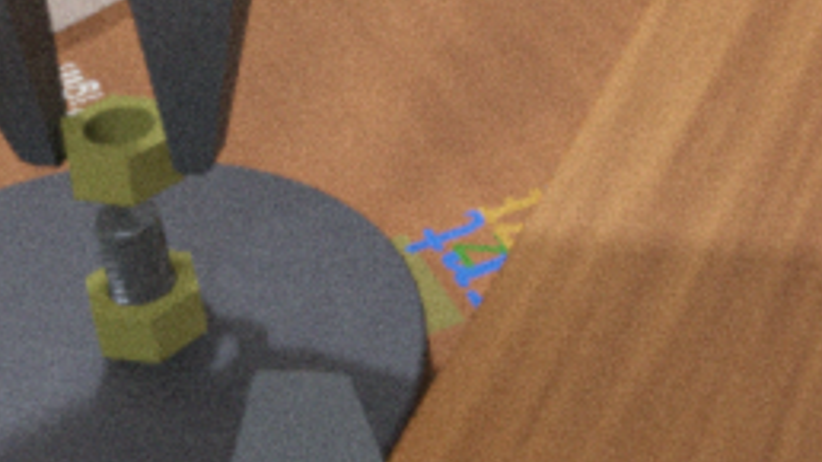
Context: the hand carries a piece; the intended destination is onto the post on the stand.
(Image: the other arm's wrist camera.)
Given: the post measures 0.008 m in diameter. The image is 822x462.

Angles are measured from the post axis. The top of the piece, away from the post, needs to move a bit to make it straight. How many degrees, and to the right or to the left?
4° to the left

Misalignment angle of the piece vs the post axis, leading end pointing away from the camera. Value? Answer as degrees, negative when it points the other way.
-2

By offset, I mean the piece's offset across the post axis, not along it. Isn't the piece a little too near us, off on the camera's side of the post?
No

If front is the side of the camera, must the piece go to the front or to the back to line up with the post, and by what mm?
To the front, 2.1 mm.

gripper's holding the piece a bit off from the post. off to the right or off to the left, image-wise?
to the right

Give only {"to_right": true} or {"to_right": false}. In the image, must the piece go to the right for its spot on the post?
{"to_right": false}
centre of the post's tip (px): (126, 214)
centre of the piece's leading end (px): (126, 174)
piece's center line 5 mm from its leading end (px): (121, 138)
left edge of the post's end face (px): (93, 222)
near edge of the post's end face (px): (130, 233)
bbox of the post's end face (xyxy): [93, 195, 158, 235]
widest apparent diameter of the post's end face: 66 px
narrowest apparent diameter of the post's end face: 38 px
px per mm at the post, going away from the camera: 4.9
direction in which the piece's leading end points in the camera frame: [0.03, 0.88, 0.48]
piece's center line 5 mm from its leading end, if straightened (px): (118, 140)
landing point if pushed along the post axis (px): (133, 202)
